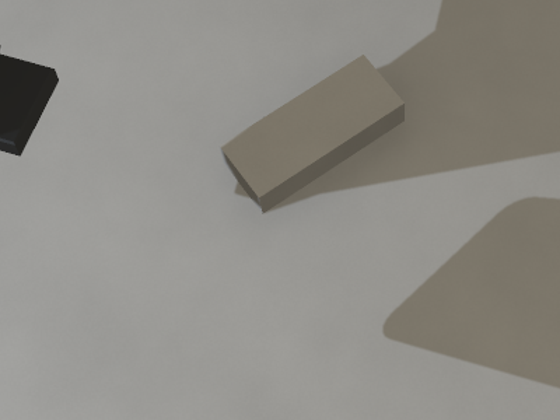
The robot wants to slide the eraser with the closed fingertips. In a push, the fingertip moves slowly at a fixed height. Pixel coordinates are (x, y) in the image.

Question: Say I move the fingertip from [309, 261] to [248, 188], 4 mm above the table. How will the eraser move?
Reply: It slides, and turns clockwise by about 25° (seen from above).
